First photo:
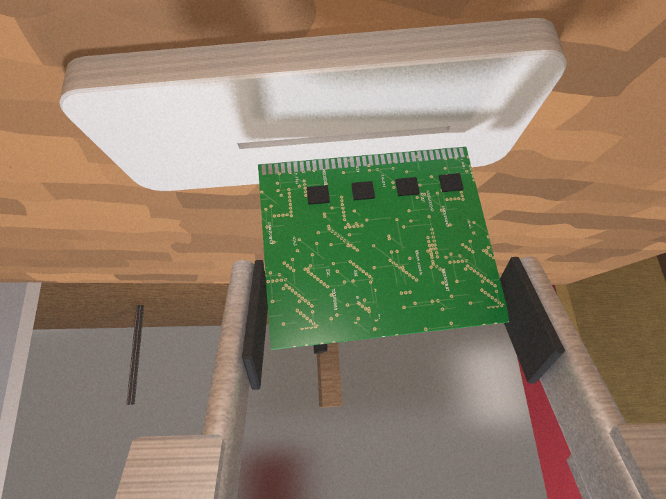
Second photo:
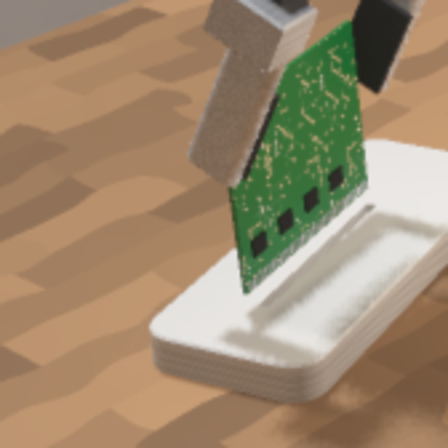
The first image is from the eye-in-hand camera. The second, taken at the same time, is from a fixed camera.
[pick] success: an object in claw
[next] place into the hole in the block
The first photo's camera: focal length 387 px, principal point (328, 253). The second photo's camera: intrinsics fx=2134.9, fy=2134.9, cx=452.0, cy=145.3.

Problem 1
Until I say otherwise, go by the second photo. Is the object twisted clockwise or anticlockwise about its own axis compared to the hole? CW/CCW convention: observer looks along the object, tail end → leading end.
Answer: Clockwise
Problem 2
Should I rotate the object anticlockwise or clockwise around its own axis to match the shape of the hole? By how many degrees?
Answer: 4 deg anticlockwise
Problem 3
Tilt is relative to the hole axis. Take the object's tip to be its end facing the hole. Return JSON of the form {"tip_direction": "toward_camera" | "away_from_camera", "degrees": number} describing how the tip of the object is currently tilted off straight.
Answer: {"tip_direction": "away_from_camera", "degrees": 2}
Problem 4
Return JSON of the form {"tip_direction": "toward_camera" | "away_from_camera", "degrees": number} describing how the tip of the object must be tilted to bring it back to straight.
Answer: {"tip_direction": "toward_camera", "degrees": 2}
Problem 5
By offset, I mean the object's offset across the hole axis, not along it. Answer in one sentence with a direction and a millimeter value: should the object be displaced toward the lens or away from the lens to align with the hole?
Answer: It should be displaced 5 mm away from the lens.
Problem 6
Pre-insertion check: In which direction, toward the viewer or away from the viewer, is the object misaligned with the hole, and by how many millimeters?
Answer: Toward the viewer, 5 mm
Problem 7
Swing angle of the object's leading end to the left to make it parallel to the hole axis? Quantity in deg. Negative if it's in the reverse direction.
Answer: 3
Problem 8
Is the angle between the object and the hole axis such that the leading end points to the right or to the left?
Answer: Right
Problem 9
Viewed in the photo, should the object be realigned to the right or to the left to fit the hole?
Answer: Right
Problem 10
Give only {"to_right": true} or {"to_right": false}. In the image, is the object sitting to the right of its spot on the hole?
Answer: {"to_right": false}
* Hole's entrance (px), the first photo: (343, 137)
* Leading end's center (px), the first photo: (363, 156)
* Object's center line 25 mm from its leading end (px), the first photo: (375, 228)
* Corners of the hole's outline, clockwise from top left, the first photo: (236, 143), (450, 126), (447, 132), (239, 149)
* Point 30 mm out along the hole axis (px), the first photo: (350, 221)
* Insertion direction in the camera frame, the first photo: [-0.06, -0.94, 0.33]
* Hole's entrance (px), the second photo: (319, 252)
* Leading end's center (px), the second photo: (308, 239)
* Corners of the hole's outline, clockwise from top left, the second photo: (257, 305), (367, 203), (376, 205), (268, 307)
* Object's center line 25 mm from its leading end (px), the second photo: (299, 165)
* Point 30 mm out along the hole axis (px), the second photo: (315, 163)
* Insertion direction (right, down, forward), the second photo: [0.02, 0.90, 0.43]
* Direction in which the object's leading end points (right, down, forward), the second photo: [0.08, 0.89, 0.46]
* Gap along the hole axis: 7 mm
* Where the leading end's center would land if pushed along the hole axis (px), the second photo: (309, 261)
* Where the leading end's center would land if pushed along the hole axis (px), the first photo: (361, 136)
